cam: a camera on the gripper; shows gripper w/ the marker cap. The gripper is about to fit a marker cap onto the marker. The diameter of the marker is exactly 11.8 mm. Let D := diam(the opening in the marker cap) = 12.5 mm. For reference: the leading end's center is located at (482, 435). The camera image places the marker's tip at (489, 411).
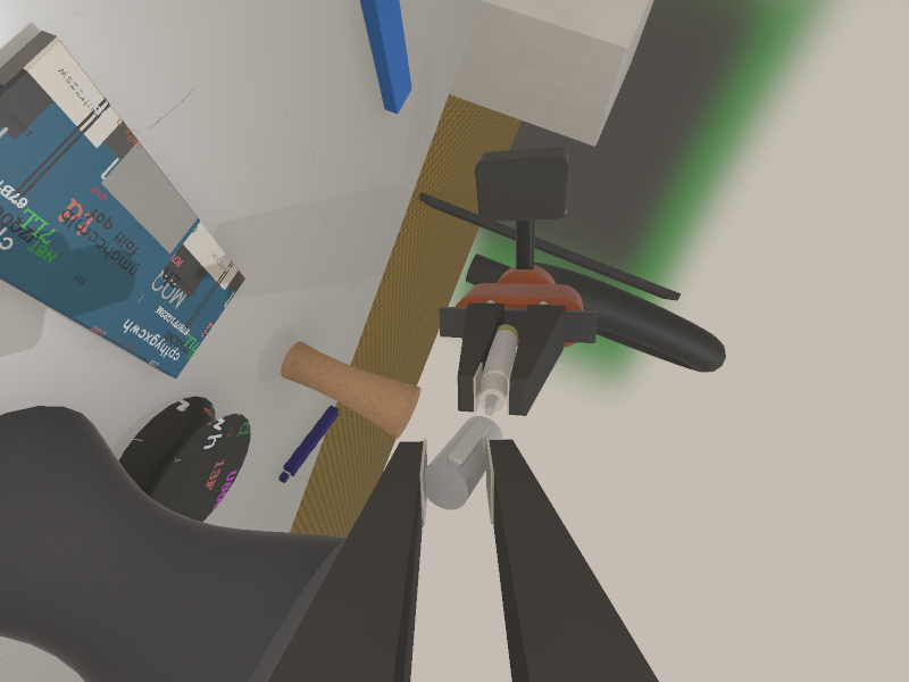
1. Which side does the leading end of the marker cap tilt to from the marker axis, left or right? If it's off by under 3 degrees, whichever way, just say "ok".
Right

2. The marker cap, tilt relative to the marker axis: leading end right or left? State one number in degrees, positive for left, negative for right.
-13

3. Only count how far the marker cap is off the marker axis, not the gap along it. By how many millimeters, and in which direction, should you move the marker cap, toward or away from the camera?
3.4 mm away from the camera

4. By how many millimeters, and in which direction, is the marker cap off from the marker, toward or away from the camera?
3.4 mm toward the camera

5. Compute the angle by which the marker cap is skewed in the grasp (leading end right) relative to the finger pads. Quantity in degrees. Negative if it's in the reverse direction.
23

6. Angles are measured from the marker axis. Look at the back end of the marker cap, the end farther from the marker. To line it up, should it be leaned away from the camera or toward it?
Toward it

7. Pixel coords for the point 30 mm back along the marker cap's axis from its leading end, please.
(447, 482)

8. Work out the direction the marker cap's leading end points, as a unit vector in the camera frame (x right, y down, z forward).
[0.39, -0.29, 0.88]

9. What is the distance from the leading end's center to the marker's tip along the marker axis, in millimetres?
26.3 mm

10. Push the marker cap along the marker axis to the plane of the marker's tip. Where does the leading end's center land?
(489, 403)
